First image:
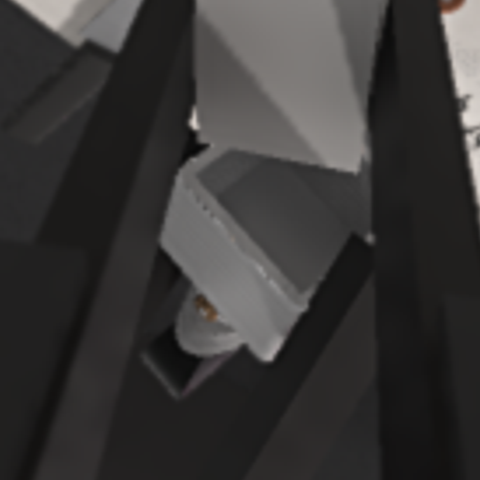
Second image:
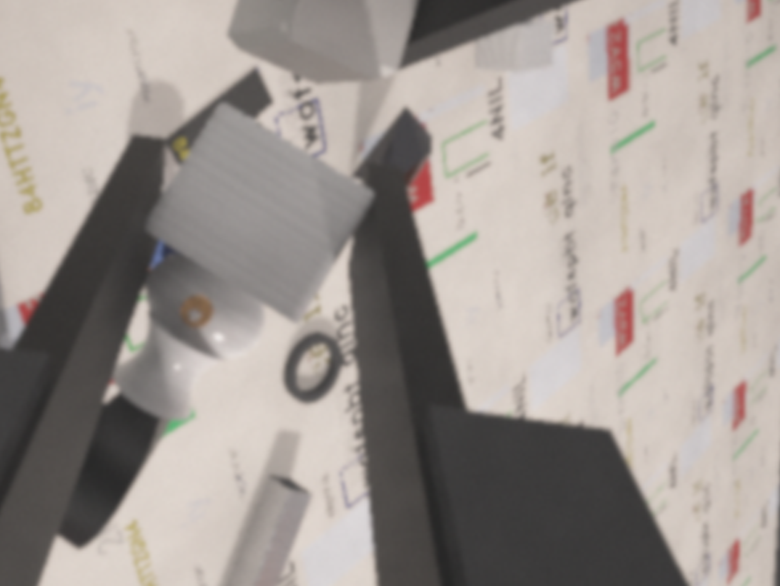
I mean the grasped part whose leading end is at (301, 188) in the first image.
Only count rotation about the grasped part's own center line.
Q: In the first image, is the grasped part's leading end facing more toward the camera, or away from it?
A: Toward
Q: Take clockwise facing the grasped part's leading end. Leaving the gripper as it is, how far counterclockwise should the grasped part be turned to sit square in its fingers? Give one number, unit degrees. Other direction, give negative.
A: 1
